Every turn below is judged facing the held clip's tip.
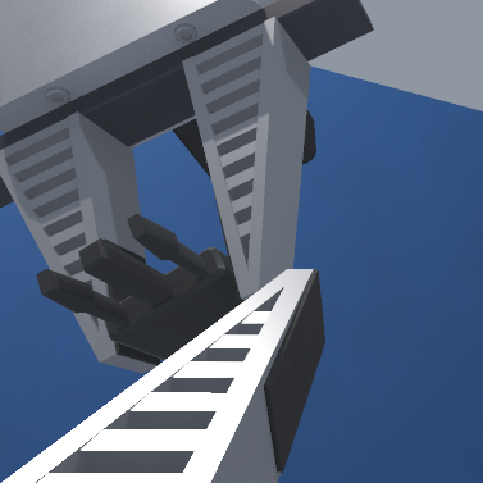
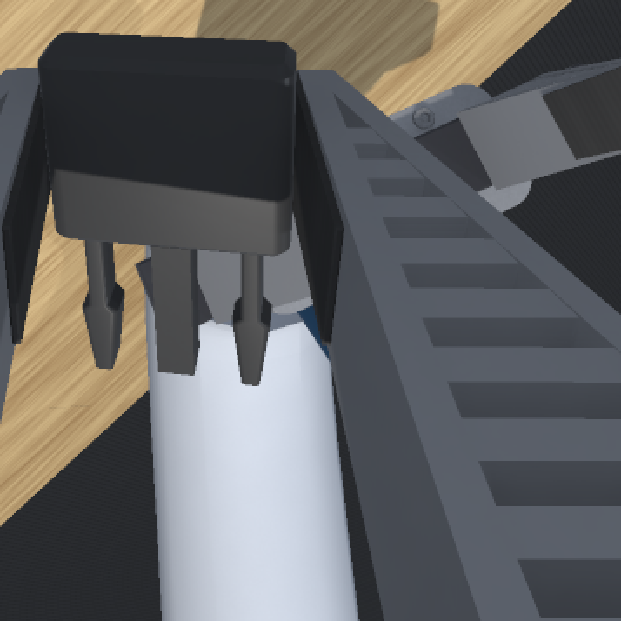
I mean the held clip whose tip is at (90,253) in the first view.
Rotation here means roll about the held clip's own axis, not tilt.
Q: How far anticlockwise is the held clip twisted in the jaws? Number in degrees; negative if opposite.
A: +10
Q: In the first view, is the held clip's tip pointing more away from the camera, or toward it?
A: Toward
